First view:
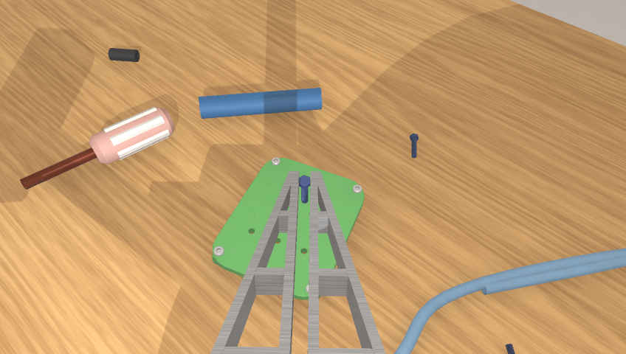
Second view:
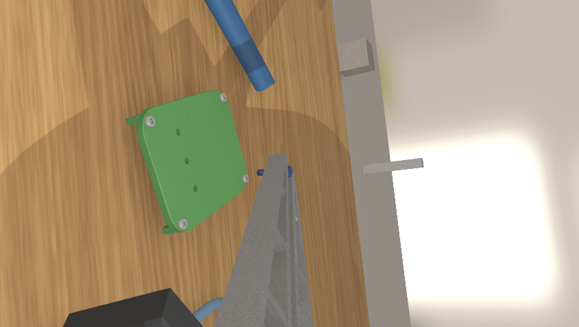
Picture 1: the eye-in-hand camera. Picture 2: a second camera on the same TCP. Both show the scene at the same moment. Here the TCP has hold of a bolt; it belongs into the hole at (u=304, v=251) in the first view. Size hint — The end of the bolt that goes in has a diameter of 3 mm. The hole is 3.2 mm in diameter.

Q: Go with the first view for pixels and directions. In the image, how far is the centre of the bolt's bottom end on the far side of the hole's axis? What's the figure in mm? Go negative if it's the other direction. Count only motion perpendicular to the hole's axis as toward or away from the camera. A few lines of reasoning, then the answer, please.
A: The first view: tip at (304, 200), hole at (304, 251)
The second view: tip at (258, 172), hole at (195, 188)
Let g be the gap along the axis, d the offset away from the first view's camera, and s the offset to the right in the first view
s ≈ 0.3 mm
In the first view it looks 21.5 mm out along the axis: 0.5 g + 0.87 d = 21.5
In the second view it looks 28.7 mm out along the axis: 0.8 g + 0.46 d + 0.39 s = 28.7
Solving: g = 32.1 mm, d = 6.2 mm
Final answer: 6.2
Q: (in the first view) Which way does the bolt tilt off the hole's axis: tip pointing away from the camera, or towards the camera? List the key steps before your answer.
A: Tip at (304, 200)
10 mm back along its center line: (304, 188)
If it were straight, that would be at (304, 186)
The difference has a component of 2.3 px towards the camera
At about 1.91 px/mm, that's 2.3 / 1.91 = 1.2 mm
Its tail end leans asin(1.2 / 10) = 7° that way, so its tip points away from the camera
Final answer: away
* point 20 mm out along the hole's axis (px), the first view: (304, 228)
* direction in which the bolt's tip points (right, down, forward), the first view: [-0.01, 0.53, 0.85]
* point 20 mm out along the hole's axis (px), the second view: (230, 184)
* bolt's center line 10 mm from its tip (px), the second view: (276, 171)
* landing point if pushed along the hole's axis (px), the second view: (200, 180)
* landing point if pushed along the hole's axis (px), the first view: (304, 239)
